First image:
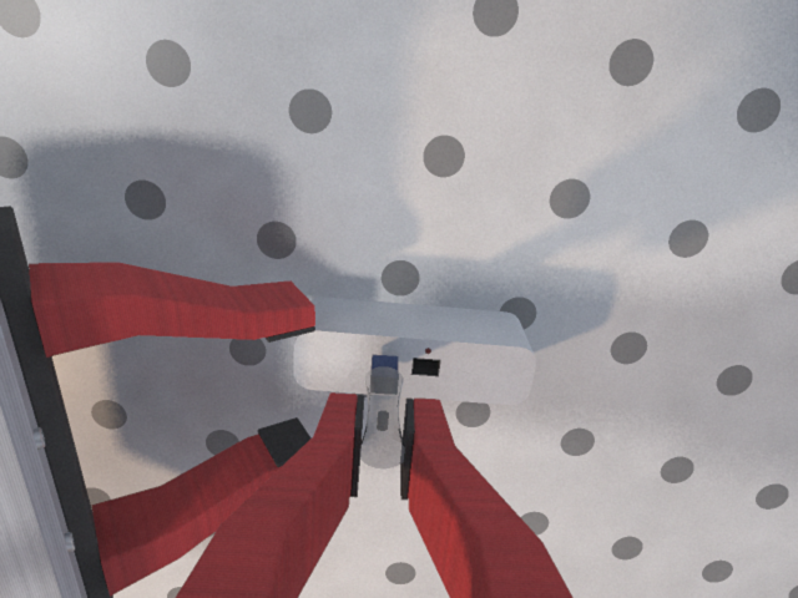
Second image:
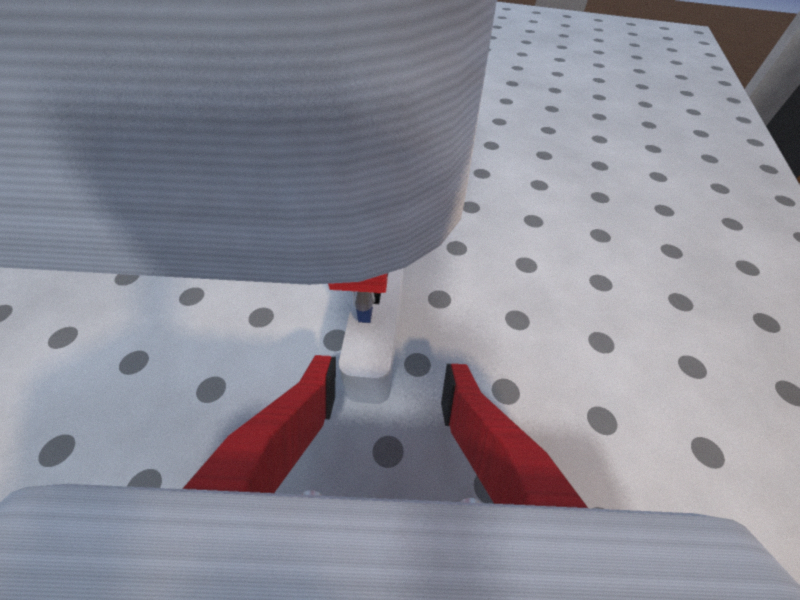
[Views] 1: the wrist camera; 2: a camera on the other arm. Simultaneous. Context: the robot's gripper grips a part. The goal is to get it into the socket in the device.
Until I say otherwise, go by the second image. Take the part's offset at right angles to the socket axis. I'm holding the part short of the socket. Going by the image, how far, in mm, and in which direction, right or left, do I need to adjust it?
4.3 mm, right
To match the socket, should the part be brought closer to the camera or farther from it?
Farther
